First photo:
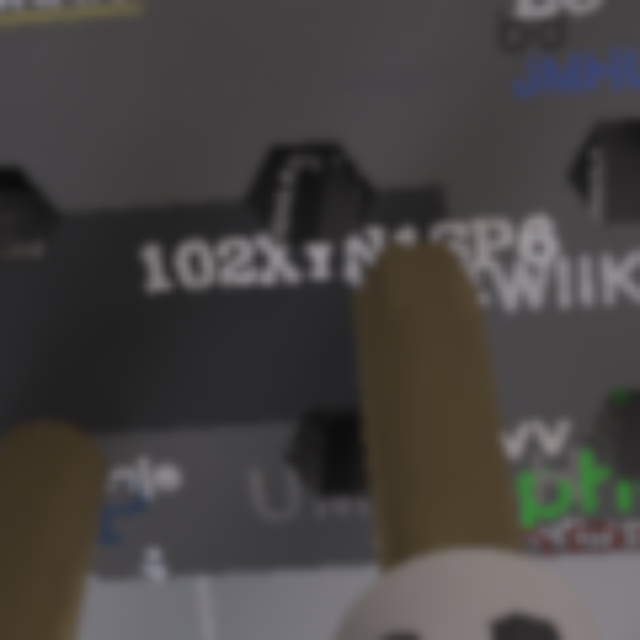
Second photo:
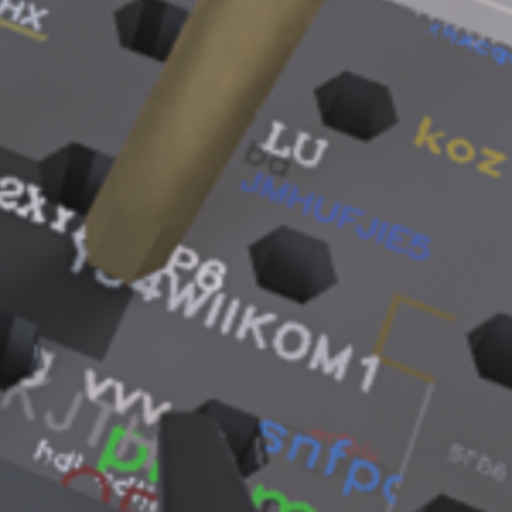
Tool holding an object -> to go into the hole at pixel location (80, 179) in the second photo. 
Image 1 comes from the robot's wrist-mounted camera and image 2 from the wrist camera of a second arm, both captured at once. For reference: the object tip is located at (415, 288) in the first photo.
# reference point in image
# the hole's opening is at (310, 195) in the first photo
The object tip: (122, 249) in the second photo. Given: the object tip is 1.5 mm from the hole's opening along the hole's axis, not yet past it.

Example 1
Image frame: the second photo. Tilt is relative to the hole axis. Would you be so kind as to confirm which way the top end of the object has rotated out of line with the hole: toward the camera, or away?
Away
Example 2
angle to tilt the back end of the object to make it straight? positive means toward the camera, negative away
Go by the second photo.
+3°
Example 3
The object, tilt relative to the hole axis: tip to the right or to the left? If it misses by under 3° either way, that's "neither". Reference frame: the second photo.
left
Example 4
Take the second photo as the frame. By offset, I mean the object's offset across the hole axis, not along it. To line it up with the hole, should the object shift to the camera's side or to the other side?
the other side
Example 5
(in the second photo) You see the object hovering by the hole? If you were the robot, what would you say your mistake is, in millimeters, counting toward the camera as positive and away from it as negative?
+7.3 mm
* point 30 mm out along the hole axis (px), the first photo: (275, 460)
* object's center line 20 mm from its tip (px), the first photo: (435, 443)
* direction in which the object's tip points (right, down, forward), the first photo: [-0.03, -0.63, 0.78]
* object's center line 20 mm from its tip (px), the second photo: (196, 115)
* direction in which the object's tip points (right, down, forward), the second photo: [-0.20, 0.51, 0.83]
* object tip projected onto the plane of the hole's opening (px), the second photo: (119, 258)
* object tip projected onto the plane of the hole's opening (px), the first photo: (416, 276)
